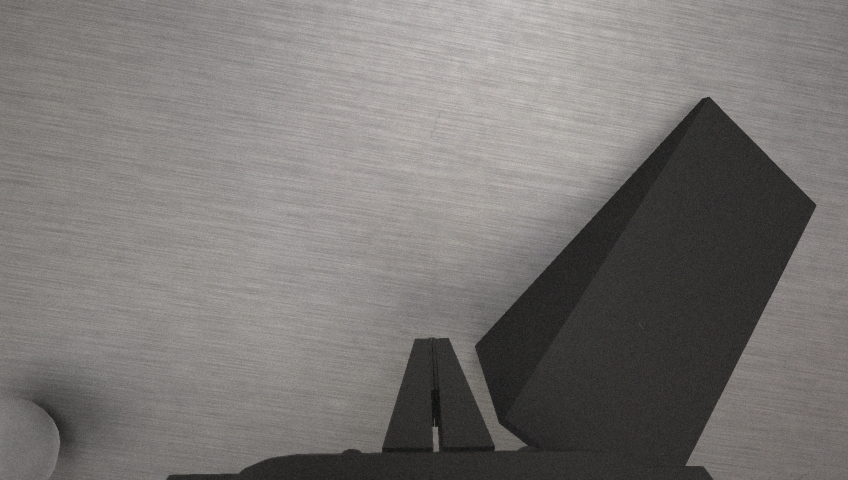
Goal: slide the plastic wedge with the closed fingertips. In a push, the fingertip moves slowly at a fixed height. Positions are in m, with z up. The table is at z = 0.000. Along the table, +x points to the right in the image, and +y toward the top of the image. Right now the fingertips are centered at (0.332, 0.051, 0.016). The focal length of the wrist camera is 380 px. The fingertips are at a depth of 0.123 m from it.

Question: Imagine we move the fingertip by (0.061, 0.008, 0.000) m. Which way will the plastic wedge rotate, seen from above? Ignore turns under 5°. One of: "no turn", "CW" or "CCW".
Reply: CCW

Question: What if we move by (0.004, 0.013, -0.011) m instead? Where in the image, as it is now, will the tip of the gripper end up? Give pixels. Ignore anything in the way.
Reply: (442, 305)

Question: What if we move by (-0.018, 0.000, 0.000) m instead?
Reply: (377, 355)

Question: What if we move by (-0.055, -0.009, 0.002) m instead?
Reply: (261, 384)
